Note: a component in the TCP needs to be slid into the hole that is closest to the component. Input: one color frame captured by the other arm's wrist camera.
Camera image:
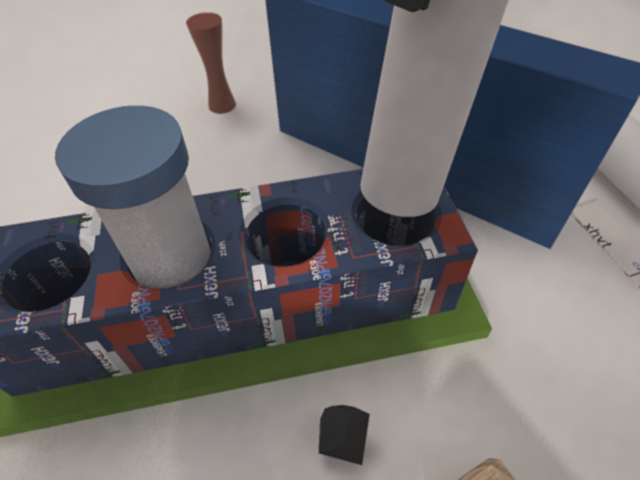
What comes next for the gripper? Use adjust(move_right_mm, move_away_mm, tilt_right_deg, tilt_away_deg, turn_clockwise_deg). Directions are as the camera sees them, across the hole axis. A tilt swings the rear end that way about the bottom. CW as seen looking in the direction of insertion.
adjust(0.1, -0.3, -5, -6, 0)
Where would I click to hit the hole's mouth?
[396, 211]
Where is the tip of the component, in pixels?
[399, 191]
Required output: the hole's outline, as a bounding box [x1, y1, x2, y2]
[357, 183, 436, 242]
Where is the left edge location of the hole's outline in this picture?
[357, 206]
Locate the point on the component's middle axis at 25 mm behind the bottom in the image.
[415, 132]
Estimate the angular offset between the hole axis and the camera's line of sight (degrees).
43
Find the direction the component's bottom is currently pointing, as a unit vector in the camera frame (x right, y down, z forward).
[-0.08, 0.69, 0.71]
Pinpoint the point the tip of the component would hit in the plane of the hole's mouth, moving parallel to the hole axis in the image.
[396, 210]
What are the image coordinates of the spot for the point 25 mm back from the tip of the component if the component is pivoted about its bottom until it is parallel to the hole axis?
[407, 136]
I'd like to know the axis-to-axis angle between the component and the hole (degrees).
8
